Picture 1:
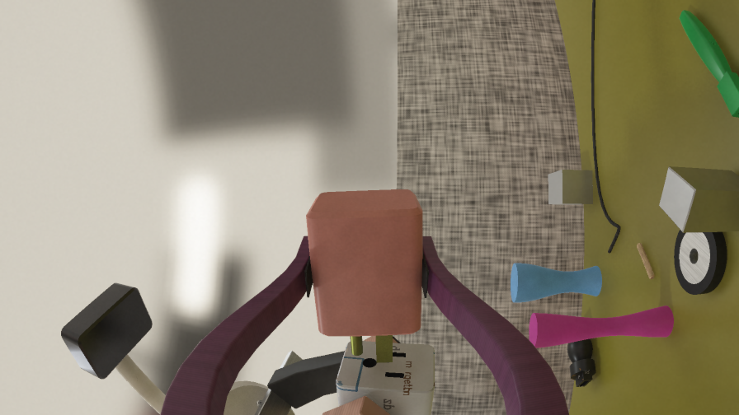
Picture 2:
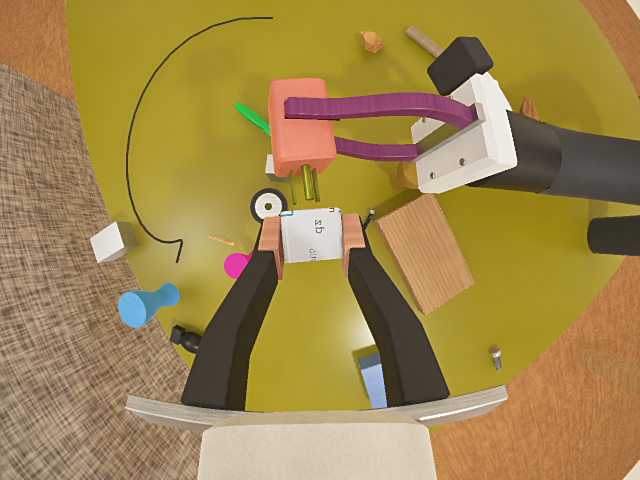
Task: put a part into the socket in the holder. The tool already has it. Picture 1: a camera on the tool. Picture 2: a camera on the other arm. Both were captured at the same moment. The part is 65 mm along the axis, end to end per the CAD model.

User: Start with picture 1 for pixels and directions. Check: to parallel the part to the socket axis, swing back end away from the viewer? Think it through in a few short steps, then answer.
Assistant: If it were straight, the part would be seen about 48° from end-on
It's seen about 51° from end-on
Its back end leans 51 - 48 = 3° away from the viewer, so its tip points toward the viewer
=> No
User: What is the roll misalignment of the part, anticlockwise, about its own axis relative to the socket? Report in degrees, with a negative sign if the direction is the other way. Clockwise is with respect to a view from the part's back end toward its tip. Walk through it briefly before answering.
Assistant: Across its tip, its midline runs from (351, 353) to (391, 352)
Matched to the socket, that would run from (351, 351) to (391, 353)
So it's rolled about 8° anticlockwise
=> 8
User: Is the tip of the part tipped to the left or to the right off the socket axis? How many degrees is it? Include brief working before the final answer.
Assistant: Tip at (371, 352)
50 mm back along its center line: (366, 240)
If it were straight, that would be at (369, 242)
The difference has a component of 3.1 px to the left
At about 2.88 px/mm, that's 3.1 / 2.88 = 1.1 mm
Its back end leans asin(1.1 / 50) = 1° that way, so its tip points to the right
=> Right, 1 deg
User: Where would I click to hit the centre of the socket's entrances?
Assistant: (383, 363)
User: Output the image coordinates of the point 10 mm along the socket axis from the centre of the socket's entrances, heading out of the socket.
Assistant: (383, 346)
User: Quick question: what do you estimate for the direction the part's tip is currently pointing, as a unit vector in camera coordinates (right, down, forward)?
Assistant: [0.04, 0.96, 0.28]
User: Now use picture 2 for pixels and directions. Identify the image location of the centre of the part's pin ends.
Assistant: (308, 201)
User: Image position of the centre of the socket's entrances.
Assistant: (309, 213)
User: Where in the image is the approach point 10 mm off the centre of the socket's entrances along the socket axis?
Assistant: (307, 195)
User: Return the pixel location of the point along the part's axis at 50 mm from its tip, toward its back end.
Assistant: (297, 115)
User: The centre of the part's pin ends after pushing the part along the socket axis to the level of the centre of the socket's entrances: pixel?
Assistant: (308, 212)
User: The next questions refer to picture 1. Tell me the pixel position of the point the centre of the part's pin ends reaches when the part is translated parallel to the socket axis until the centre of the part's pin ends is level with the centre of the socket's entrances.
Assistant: (371, 362)
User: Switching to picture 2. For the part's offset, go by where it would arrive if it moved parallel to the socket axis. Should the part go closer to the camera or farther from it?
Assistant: Farther
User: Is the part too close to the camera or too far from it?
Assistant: Too close
